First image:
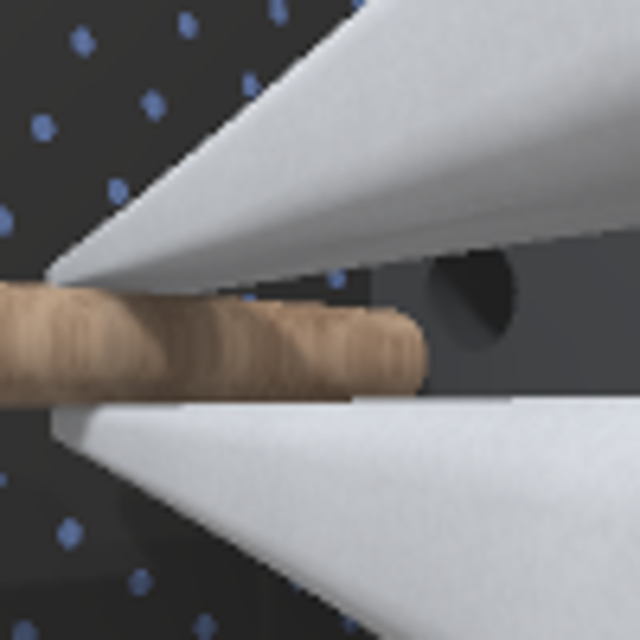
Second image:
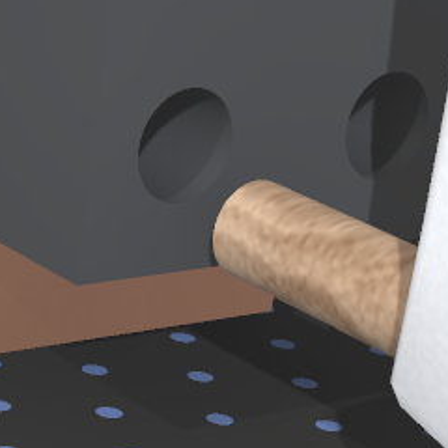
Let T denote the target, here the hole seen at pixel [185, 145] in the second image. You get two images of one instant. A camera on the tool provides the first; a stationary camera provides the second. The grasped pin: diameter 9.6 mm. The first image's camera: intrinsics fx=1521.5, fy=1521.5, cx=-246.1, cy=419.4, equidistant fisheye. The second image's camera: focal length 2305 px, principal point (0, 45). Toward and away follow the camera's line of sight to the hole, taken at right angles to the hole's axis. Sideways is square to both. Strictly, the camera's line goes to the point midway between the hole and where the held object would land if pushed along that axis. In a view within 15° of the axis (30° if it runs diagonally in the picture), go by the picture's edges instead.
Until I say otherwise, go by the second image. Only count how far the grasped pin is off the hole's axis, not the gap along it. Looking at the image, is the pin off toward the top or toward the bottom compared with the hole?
It's off toward the bottom of the image.

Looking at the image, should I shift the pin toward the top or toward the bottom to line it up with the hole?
Shift it toward the top of the image.

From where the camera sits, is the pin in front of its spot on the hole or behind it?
behind

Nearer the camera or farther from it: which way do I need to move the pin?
Nearer the camera.

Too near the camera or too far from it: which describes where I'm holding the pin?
Too far from it.
